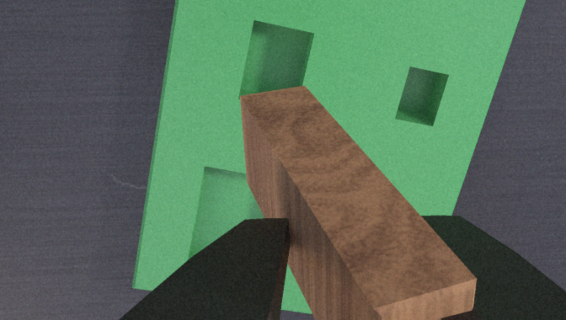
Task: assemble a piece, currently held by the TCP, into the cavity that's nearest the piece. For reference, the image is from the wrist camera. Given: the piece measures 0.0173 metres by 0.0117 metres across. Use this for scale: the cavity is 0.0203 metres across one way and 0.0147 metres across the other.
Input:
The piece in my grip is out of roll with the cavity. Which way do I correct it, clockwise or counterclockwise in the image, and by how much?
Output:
Clockwise, by 15°.
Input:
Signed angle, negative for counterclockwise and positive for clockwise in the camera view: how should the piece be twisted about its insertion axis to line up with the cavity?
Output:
15°
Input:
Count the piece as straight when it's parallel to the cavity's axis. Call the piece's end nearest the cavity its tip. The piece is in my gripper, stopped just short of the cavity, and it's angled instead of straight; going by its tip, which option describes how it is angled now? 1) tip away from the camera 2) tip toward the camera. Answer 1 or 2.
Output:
2
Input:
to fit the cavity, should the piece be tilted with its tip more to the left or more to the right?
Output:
right
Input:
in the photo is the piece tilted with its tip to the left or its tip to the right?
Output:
left
